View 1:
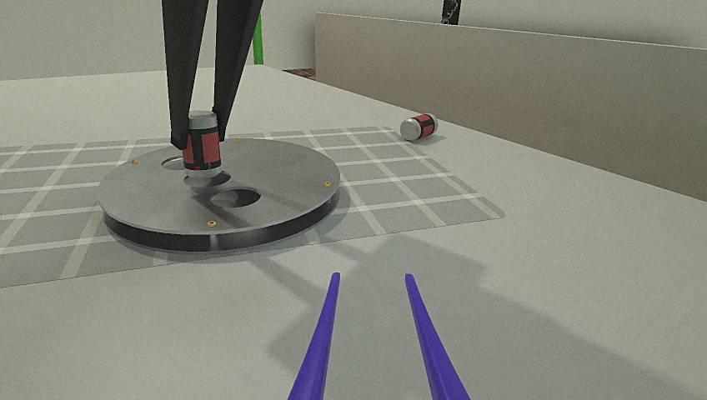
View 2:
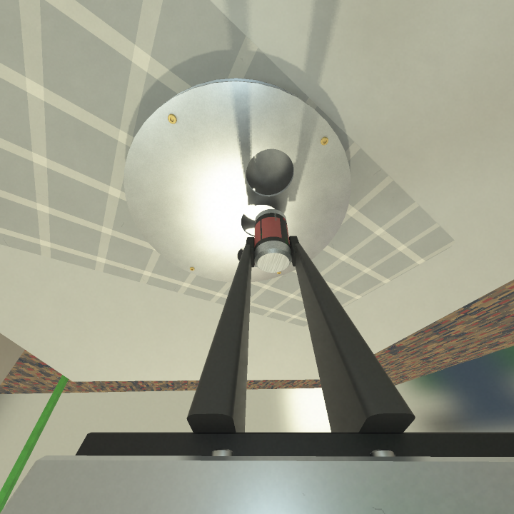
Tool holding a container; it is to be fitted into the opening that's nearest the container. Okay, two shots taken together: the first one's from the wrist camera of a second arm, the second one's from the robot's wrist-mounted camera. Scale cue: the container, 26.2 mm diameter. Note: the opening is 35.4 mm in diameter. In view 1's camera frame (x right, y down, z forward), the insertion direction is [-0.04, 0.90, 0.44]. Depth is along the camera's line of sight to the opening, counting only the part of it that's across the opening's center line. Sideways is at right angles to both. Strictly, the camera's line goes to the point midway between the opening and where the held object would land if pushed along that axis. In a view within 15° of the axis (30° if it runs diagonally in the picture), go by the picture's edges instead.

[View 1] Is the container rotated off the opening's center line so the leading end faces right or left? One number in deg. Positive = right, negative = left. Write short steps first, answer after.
Leading end at [203, 173]
30 mm back along its center line: [199, 134]
If it were straight, that would be at [198, 135]
The difference has a component of 0.8 px right
At about 1.47 px/mm, that's 0.8 / 1.47 = 0.5 mm
Its rear end leans asin(0.5 / 30) = 1° that way, so its leading end points left
Final answer: -1
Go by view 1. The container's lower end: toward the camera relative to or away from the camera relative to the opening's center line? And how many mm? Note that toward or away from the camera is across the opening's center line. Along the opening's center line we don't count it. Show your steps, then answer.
View 1: leading end at [203, 173], opening at [207, 177]
View 2: leading end at [270, 220], opening at [260, 222]
Let g be the gap along the axis, d the offset away from view 1's camera, and s the offset to the right in view 1
s ≈ -2.3 mm
In view 1 it looks 3.3 mm out along the axis: 0.92 g + 0.38 d = 3.3
In view 2 it looks 8.1 mm across the axis (right is positive): -0.62 d - 0.78 s = 8.1
Solving: g = 7.8 mm, d = -10.2 mm
Final answer: toward, 10.2 mm
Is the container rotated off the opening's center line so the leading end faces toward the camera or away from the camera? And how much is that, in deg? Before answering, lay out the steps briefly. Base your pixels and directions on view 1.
If it were straight, the container would be seen about 68° from end-on
It's seen about 73° from end-on
Its rear end leans 73 - 68 = 5° away from the camera, so its leading end points toward the camera
Final answer: toward, 5°
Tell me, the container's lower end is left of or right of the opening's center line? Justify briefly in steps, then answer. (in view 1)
Leading end at [203, 173], opening at [207, 177]
Gap along the axis ≈ 7.8 mm
Pushed straight in, it lands at [205, 183]
Its miss has a component of 3.1 px left
Scale that way ≈ 1.37 px/mm
Offset = 3.1 / 1.37 = 2.3 mm
Final answer: left
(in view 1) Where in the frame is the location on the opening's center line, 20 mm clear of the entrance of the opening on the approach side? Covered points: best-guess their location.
[204, 153]
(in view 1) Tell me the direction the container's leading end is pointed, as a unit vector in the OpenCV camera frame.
[-0.03, 0.93, 0.36]
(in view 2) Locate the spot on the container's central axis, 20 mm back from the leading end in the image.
[271, 237]
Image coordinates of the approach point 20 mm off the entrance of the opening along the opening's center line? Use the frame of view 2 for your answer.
[262, 237]
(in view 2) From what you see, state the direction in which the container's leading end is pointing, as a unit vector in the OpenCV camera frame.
[0.00, -0.77, 0.64]
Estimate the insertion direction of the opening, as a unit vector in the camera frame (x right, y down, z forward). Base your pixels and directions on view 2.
[-0.06, -0.72, 0.69]
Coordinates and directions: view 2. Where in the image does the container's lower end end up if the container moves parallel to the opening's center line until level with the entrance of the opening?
[269, 214]
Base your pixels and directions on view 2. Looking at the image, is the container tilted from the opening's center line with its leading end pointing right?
yes
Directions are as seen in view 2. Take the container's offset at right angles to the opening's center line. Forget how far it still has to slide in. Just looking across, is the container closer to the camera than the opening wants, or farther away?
closer
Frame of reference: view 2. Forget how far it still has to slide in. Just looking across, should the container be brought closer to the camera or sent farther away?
farther away
